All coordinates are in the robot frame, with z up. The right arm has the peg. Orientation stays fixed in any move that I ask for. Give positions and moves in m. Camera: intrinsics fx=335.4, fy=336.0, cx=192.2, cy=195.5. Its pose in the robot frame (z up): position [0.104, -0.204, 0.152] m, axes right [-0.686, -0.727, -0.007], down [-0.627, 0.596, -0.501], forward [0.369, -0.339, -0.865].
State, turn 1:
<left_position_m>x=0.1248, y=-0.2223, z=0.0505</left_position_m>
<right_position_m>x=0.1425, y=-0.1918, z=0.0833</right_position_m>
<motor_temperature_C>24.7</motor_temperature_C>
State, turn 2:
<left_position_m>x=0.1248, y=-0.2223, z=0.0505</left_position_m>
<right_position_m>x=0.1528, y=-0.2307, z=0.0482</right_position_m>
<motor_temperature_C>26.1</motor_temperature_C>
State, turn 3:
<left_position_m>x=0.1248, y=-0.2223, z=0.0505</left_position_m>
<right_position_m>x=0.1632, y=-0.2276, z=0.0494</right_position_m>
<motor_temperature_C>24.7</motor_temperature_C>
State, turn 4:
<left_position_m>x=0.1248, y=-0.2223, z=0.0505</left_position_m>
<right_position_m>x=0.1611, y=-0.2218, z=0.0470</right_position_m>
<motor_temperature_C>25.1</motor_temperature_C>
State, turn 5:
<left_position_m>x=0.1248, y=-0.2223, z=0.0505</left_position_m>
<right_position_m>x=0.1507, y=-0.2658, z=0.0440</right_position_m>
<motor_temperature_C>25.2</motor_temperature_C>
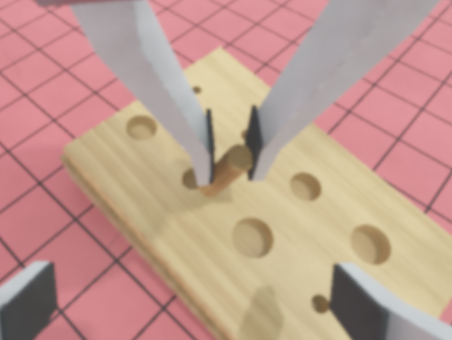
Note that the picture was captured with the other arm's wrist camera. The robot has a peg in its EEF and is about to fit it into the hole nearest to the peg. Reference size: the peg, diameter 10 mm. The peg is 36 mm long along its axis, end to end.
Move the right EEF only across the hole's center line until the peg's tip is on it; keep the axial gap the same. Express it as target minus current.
x=0.0079, y=0.0015, z=0.0010
